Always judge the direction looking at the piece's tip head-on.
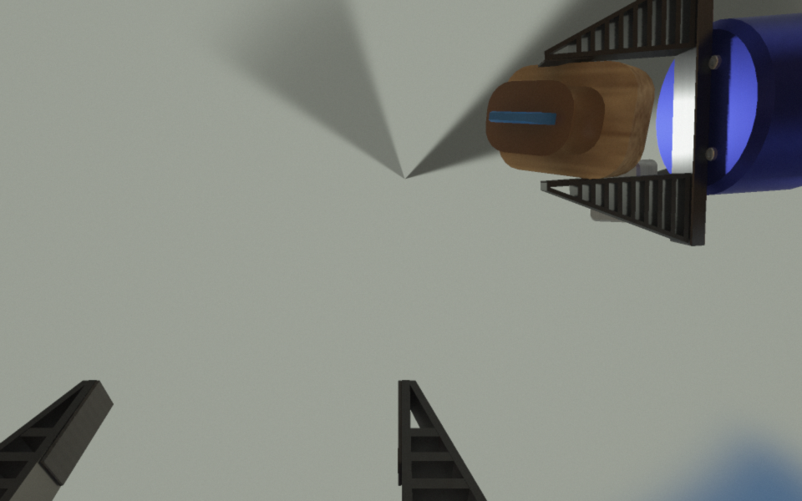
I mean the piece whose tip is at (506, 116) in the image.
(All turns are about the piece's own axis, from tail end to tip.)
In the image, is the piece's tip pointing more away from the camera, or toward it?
Toward
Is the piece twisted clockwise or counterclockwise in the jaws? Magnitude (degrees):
10° clockwise
